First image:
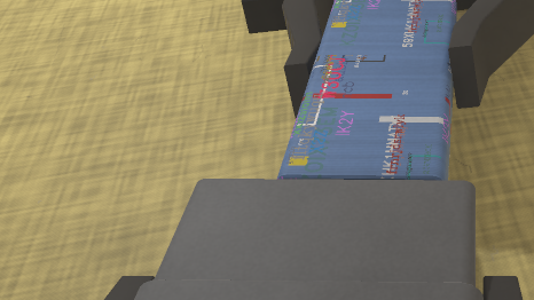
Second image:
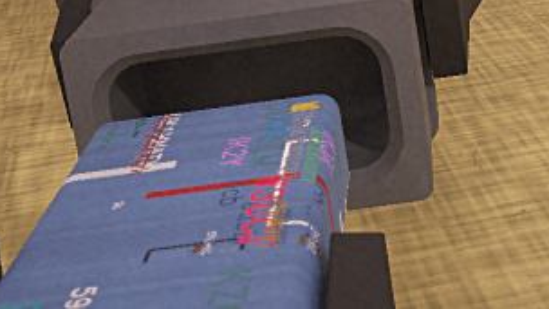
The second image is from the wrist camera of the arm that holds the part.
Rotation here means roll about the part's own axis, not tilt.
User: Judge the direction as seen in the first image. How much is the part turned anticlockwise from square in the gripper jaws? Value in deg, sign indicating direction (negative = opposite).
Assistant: -7.7
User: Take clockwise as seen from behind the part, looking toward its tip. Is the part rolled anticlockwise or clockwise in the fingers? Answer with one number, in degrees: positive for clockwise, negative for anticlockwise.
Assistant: -7.7
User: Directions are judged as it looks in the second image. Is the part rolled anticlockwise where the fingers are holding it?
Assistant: yes
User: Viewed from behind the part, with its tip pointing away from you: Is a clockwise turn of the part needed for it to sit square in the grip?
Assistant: yes
